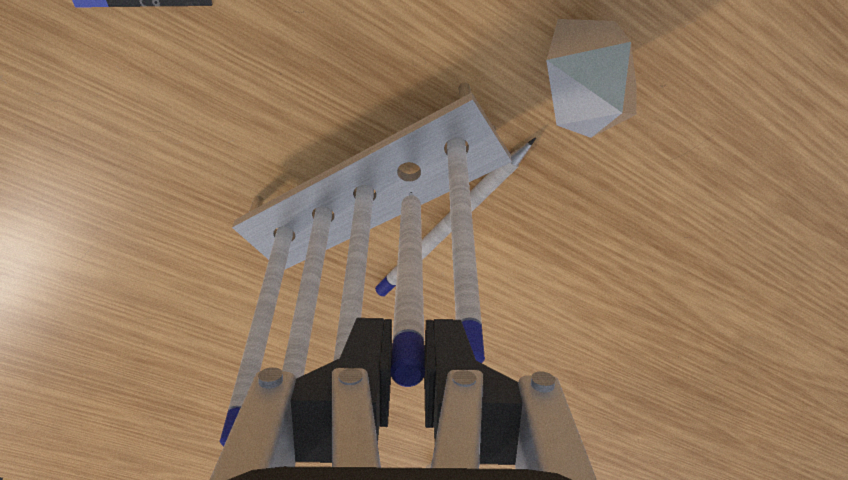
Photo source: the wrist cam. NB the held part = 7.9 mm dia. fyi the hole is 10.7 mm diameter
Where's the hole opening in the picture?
(409, 172)
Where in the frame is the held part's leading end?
(411, 192)
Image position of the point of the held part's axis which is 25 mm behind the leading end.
(410, 212)
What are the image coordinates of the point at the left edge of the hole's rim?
(397, 171)
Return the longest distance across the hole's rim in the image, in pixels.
24
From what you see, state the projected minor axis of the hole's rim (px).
19
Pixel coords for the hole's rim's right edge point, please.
(421, 172)
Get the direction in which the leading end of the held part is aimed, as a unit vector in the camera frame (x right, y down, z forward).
[-0.01, -0.39, 0.92]
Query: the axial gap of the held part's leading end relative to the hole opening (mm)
9.3
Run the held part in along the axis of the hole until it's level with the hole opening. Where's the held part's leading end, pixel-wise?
(411, 179)
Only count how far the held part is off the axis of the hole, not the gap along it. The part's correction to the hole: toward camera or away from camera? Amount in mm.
Toward camera, 4.1 mm.
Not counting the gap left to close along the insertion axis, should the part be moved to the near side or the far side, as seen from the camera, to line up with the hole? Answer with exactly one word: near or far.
near
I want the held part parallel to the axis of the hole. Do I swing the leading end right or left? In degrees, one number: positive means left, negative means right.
0
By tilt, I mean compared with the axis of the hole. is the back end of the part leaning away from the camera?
no
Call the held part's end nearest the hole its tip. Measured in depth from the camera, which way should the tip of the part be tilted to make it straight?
Toward the camera
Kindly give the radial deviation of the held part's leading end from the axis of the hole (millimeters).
4.2
